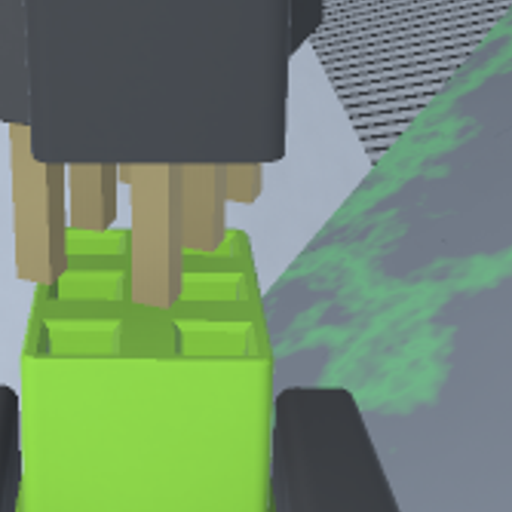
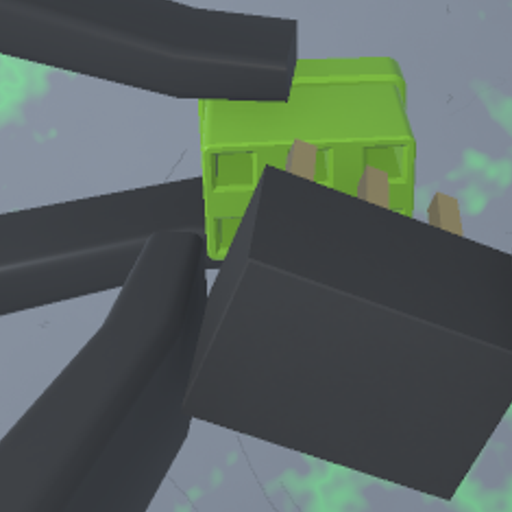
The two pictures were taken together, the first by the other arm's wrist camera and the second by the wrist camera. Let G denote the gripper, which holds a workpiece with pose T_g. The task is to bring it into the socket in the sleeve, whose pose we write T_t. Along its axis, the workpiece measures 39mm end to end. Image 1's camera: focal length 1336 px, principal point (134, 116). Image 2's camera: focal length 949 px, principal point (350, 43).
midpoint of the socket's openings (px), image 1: (147, 285)
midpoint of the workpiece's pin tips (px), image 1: (147, 232)
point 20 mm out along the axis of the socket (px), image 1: (149, 86)
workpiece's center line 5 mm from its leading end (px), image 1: (147, 187)
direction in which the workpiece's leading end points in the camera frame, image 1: [0.01, 0.93, 0.37]
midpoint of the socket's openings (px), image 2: (310, 200)
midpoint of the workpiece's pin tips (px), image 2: (358, 208)
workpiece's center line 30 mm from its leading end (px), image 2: (356, 335)
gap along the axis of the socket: 3 mm
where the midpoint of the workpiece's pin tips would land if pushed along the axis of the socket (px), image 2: (356, 198)
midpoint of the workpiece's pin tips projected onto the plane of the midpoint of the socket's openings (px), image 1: (147, 258)

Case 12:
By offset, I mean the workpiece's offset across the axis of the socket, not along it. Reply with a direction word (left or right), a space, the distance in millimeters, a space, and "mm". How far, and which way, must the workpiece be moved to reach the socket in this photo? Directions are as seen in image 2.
left 7 mm

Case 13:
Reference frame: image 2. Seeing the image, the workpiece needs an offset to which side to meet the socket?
The left

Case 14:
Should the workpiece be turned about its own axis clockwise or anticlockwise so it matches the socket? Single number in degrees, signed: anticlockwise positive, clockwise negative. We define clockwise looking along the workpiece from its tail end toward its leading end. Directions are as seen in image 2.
22

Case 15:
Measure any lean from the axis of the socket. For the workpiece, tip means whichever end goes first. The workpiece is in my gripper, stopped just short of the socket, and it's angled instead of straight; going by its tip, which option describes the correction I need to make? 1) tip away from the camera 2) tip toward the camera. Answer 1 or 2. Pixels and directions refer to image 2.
2

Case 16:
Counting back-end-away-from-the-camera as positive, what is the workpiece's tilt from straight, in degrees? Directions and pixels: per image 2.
-2 degrees

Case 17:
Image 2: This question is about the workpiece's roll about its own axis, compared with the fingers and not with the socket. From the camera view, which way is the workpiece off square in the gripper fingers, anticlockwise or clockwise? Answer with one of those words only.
clockwise

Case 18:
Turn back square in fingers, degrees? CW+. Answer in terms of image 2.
-22°

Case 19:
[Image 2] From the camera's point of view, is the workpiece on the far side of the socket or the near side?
The far side

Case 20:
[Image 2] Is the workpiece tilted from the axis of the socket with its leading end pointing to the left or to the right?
right

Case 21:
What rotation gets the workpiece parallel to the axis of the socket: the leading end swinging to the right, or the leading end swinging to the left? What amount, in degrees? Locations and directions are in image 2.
left, 6°

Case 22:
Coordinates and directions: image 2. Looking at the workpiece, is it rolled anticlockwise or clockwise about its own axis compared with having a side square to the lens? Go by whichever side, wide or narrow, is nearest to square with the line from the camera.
clockwise

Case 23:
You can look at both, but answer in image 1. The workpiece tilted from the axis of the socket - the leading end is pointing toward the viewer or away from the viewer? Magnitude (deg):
away, 7°

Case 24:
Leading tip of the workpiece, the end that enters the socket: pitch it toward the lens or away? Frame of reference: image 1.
Toward the lens
